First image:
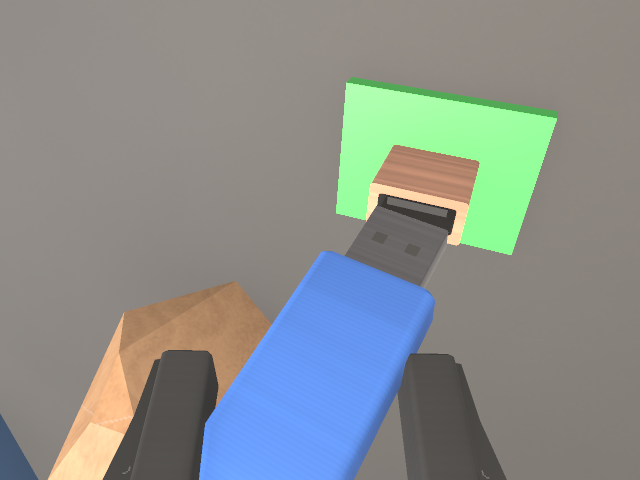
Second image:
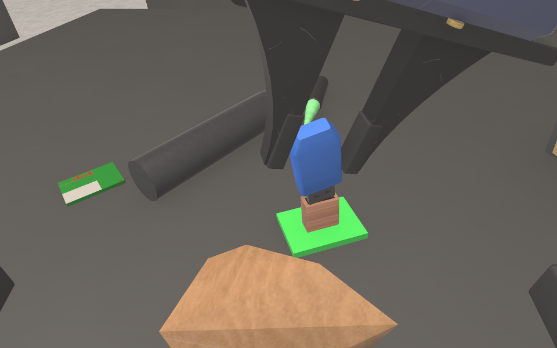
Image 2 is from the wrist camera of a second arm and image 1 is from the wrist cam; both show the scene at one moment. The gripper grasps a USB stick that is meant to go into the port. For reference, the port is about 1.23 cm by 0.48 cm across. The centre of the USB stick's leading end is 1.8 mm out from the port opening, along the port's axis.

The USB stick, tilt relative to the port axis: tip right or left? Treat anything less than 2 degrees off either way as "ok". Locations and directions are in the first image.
right
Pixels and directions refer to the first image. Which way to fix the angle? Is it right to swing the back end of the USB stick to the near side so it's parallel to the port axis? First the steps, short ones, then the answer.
If it were straight, the USB stick would be seen about 34° from end-on
It's seen about 55° from end-on
Its back end leans 55 - 34 = 21° to the far side, so its tip points to the near side
So: yes
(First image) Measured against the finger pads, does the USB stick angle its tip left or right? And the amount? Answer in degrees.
right, 30 degrees
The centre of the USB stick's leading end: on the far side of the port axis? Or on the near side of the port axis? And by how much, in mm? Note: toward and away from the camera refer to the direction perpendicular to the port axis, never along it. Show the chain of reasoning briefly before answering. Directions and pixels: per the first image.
The first image: tip at (411, 225), port at (414, 214)
The second image: tip at (320, 196), port at (319, 197)
Let g be the gap along the axis, d the offset away from the first image's camera, and s the offset to the right in the first image
s ≈ 0.2 mm
In the first image it looks 1.9 mm out along the axis: 0.54 g + 0.84 d = 1.9
In the second image it looks 0.7 mm out along the axis: 0.77 g - 0.63 d + 0.12 s = 0.7
Solving: g = 1.8 mm, d = 1.1 mm
So: far side, 1.1 mm
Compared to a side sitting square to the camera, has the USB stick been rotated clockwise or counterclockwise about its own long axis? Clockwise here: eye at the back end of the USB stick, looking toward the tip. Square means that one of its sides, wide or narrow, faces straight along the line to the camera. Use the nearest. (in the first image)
counterclockwise
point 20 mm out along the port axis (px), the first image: (383, 292)
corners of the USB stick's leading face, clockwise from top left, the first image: (376, 204), (449, 229), (446, 247), (377, 222)
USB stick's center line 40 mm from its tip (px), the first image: (273, 461)
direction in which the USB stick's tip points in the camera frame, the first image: [0.50, -0.72, 0.48]
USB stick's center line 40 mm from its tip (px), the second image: (313, 140)
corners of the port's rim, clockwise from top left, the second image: (304, 197), (330, 191), (335, 197), (308, 204)
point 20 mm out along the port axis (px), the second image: (318, 160)
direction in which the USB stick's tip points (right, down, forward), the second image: [0.15, 0.53, 0.83]
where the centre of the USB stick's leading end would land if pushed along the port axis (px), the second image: (320, 199)
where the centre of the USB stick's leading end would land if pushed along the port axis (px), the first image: (413, 220)
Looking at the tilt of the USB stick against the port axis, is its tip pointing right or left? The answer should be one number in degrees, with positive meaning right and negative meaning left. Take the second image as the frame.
3
